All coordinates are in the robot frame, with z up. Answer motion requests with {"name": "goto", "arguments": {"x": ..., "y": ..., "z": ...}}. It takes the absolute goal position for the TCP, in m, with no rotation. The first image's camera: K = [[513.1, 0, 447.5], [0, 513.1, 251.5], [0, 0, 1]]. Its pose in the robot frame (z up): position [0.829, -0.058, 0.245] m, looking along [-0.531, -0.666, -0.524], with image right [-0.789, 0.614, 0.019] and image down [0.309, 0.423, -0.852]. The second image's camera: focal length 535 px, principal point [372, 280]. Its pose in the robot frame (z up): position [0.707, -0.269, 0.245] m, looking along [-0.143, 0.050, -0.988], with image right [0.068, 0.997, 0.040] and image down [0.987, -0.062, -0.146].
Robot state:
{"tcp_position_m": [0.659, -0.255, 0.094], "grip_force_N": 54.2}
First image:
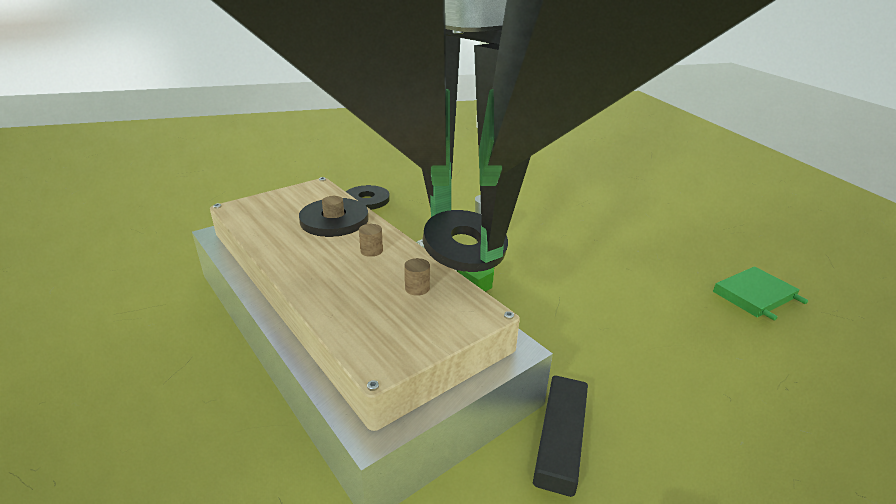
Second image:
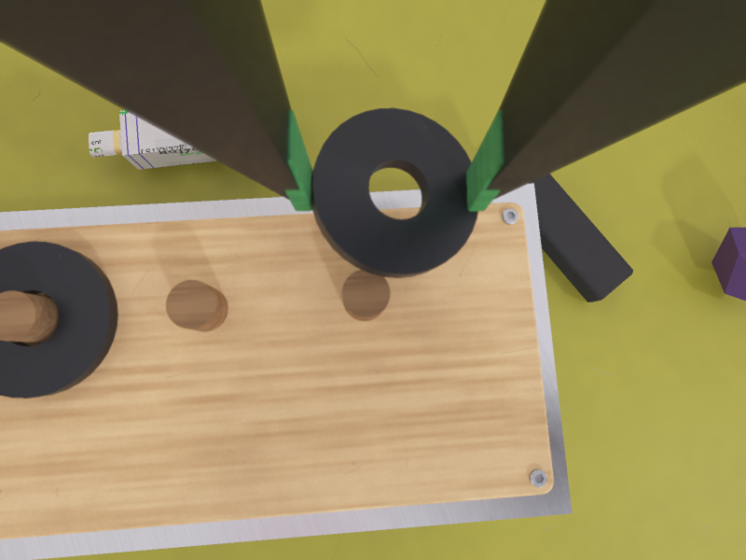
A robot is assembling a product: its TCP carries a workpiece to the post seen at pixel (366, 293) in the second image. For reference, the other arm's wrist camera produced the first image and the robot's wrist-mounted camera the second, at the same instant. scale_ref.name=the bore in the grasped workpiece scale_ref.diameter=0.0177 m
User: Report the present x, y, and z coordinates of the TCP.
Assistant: [0.659, -0.255, 0.094]
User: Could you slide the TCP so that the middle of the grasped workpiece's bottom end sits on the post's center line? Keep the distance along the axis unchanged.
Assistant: {"name": "goto", "arguments": {"x": 0.686, "y": -0.265, "z": 0.094}}
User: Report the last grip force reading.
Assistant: 54.2 N
